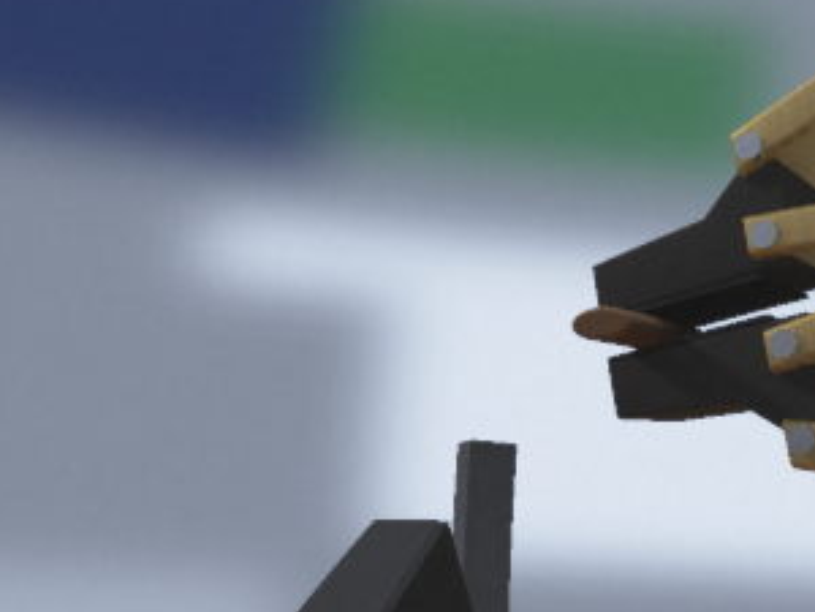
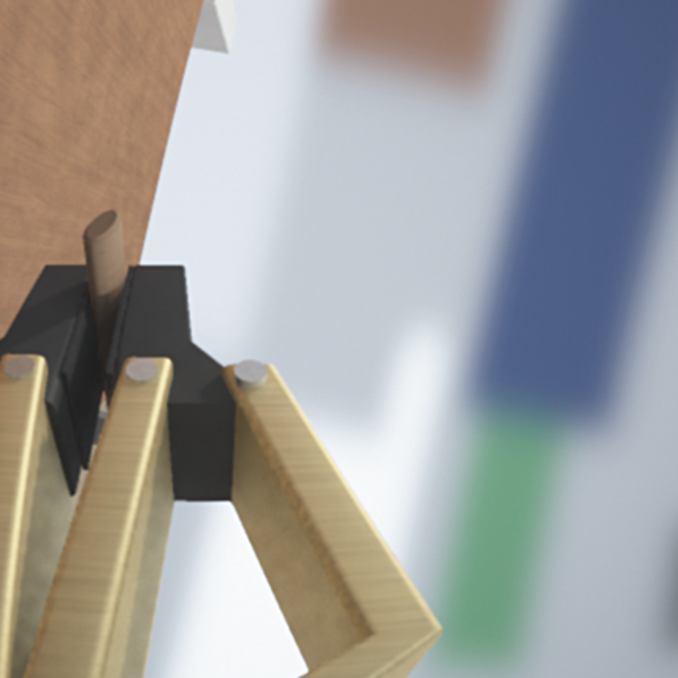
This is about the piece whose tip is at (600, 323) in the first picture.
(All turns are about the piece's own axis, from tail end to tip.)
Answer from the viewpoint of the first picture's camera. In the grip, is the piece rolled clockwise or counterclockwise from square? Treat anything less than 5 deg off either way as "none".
Clockwise
